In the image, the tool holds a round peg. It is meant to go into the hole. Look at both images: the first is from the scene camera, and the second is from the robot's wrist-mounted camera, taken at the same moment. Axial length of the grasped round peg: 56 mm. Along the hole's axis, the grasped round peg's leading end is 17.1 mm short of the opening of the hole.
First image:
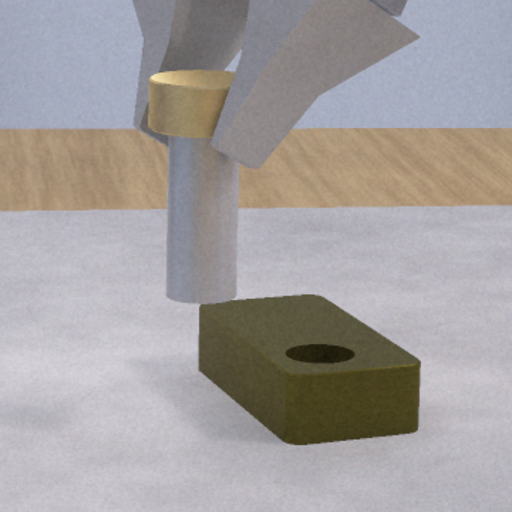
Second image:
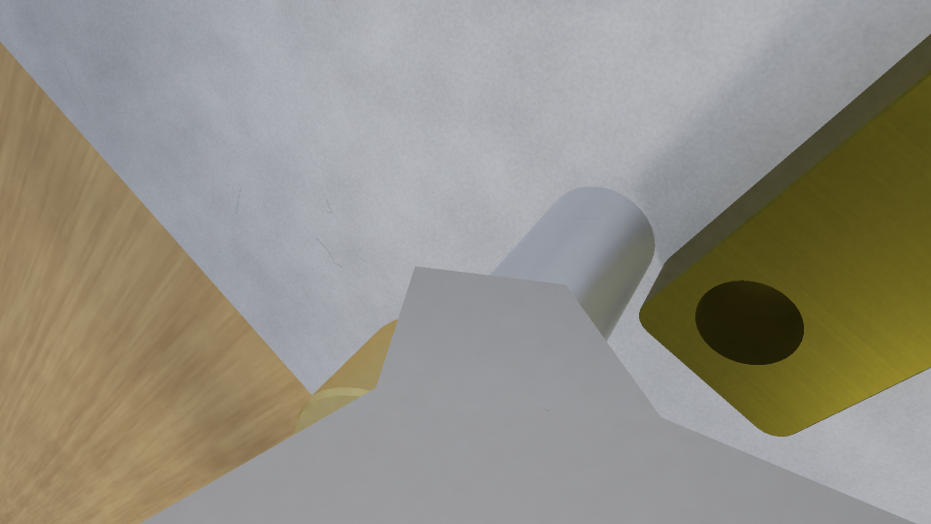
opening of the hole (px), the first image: (320, 353)
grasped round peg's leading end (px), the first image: (201, 295)
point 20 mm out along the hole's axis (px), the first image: (322, 279)
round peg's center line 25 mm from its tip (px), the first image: (202, 199)
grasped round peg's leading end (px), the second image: (598, 238)
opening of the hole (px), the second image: (747, 324)
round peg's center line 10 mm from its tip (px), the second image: (576, 269)
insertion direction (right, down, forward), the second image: [0.48, -0.49, 0.73]
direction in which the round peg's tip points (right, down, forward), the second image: [0.48, -0.49, 0.73]
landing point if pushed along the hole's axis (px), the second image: (630, 194)
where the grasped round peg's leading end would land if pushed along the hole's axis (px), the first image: (199, 359)
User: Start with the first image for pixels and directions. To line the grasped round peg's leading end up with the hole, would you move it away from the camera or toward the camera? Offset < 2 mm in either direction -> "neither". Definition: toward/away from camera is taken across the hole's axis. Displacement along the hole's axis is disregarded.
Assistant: away
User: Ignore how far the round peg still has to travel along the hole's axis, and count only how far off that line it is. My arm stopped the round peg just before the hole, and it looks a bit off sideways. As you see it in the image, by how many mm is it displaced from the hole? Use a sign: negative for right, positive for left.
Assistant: +31.2 mm
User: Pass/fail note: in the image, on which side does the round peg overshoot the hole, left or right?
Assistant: Left
